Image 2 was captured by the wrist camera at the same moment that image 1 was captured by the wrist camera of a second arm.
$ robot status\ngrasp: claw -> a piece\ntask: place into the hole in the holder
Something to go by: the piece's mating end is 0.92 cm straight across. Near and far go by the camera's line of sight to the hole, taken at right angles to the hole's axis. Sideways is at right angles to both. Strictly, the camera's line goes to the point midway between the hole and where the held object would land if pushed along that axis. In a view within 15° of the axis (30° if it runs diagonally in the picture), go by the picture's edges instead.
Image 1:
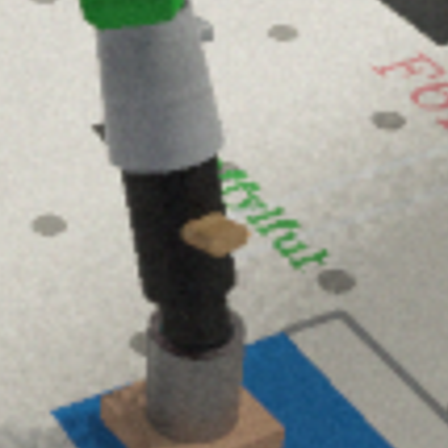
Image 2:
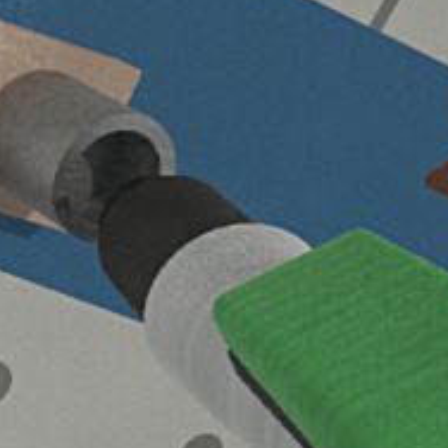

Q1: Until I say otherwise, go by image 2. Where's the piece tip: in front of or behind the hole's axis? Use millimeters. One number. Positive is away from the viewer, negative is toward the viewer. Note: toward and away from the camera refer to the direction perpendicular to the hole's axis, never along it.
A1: 3
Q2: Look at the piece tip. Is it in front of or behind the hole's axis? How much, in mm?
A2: 3 mm behind
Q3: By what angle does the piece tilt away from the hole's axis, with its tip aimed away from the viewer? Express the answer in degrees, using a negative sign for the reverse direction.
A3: 16
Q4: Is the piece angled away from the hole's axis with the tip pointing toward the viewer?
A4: No
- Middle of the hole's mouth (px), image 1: [196, 328]
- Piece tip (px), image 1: [196, 328]
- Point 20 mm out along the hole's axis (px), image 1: [204, 212]
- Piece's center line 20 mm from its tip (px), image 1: [173, 194]
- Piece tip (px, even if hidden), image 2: [145, 219]
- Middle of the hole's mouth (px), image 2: [114, 179]
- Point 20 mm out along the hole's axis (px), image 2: [236, 253]
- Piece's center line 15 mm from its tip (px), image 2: [194, 268]
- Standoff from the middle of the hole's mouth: 3 mm
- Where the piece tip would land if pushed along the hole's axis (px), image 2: [128, 208]
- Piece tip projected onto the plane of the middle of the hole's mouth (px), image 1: [195, 346]
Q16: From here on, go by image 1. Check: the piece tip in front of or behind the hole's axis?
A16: In front
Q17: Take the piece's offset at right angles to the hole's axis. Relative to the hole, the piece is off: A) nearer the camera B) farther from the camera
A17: A
